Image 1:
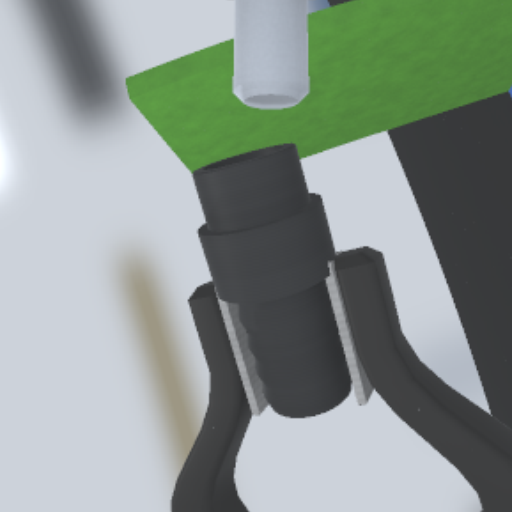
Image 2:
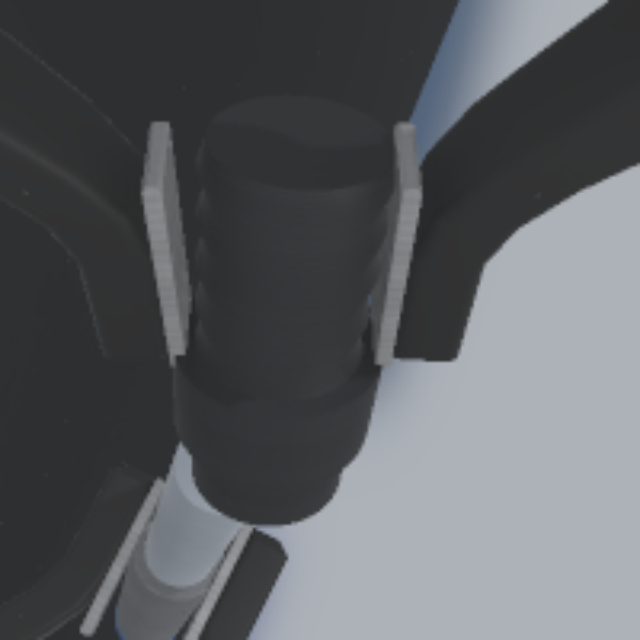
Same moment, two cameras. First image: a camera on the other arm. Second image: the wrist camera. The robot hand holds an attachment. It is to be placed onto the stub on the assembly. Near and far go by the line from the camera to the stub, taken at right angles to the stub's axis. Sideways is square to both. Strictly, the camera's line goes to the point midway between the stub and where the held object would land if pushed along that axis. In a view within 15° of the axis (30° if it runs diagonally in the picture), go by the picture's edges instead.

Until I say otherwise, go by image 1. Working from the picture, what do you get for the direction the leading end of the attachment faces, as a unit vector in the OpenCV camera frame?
[-0.26, -0.95, -0.19]

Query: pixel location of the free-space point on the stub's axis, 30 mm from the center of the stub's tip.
[271, 263]

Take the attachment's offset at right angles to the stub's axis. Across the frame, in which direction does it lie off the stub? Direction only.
left

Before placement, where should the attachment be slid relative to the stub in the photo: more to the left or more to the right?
It should be slid more to the right.

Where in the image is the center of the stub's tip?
[271, 102]

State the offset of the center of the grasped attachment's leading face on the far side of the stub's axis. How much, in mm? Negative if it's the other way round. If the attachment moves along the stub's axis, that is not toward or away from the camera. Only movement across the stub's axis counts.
-1.8

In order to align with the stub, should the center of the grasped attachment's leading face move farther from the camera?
yes

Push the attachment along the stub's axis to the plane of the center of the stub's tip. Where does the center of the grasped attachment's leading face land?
[243, 99]

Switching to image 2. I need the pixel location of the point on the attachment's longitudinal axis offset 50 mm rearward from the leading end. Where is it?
[300, 141]

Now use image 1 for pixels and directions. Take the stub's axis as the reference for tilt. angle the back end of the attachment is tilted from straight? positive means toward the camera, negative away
-15°

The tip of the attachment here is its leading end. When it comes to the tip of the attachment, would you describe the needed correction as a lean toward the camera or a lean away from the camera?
Away

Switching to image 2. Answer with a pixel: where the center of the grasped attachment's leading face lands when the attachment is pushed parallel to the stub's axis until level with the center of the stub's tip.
[251, 490]

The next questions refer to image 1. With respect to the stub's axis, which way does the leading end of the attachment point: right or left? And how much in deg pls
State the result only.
left, 16°

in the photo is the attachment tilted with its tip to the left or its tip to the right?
left

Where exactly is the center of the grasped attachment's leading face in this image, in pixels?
[243, 157]

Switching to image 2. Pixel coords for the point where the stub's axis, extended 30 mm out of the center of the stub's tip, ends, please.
[268, 382]

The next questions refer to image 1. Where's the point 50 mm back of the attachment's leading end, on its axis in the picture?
[310, 392]

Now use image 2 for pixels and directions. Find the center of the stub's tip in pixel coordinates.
[225, 463]

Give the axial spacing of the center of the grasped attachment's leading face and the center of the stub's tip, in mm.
10.9 mm

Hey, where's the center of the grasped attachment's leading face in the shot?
[266, 467]
